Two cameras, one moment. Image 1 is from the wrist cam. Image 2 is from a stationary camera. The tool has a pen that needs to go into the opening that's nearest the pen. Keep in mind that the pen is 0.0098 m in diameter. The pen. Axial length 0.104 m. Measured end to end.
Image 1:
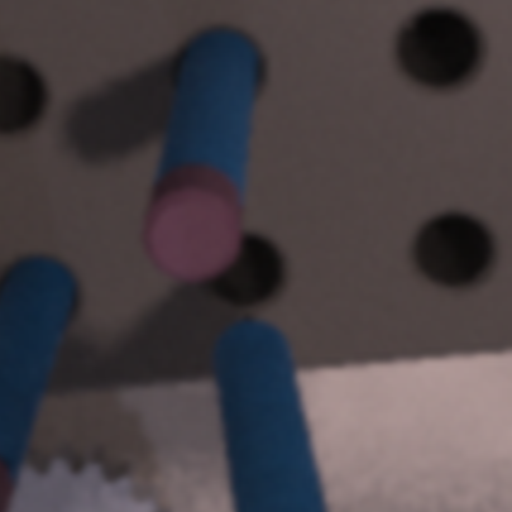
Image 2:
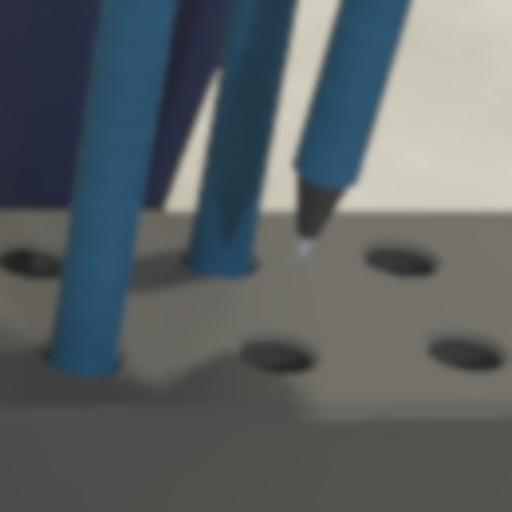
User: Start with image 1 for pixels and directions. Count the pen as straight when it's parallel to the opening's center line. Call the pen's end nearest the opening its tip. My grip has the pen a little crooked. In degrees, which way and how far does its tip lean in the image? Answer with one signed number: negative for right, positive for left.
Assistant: 5°
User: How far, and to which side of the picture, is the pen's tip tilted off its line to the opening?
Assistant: 5° to the left
